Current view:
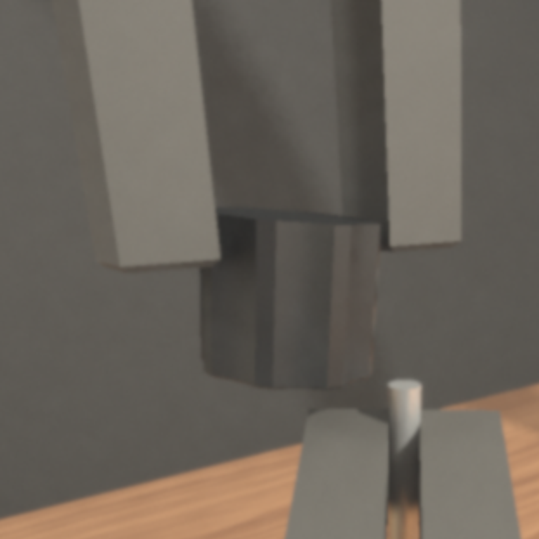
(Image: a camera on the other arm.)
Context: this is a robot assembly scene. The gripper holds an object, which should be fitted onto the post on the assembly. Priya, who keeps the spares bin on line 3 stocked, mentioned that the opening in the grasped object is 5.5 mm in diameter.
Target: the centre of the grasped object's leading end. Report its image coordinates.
(286, 367)
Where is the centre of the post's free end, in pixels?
(404, 384)
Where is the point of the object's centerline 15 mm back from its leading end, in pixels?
(289, 272)
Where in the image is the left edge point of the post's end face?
(388, 384)
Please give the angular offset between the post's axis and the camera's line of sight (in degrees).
73°
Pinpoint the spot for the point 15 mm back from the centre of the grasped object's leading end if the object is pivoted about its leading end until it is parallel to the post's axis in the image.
(281, 273)
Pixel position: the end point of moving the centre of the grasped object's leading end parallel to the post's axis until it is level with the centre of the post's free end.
(287, 381)
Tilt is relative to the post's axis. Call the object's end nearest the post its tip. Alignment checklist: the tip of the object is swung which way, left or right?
left
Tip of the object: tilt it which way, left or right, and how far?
5° to the right
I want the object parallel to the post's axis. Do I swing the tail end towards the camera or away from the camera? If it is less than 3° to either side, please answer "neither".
neither
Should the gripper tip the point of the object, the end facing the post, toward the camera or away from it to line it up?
Away from it
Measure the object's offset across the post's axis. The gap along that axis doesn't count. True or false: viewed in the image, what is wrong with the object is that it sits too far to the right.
False
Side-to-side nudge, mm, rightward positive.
19 mm
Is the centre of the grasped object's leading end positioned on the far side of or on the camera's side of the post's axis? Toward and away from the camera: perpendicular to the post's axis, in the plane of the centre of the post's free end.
far side
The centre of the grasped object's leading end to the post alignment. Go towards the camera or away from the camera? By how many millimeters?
towards, 3 mm
